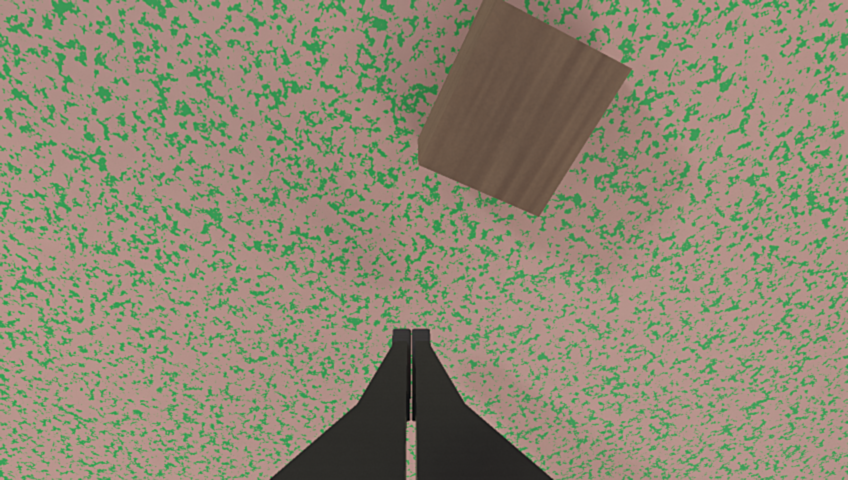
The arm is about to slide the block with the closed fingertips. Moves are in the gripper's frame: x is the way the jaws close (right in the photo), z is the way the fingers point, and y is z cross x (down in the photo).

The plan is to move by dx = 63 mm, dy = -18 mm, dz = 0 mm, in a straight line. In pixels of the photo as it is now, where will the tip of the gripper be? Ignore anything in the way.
(649, 286)

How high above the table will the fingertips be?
14 mm

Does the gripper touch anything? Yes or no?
No

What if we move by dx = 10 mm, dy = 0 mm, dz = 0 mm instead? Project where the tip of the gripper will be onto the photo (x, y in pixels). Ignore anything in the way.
(446, 341)

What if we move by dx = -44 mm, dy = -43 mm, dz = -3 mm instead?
(220, 205)
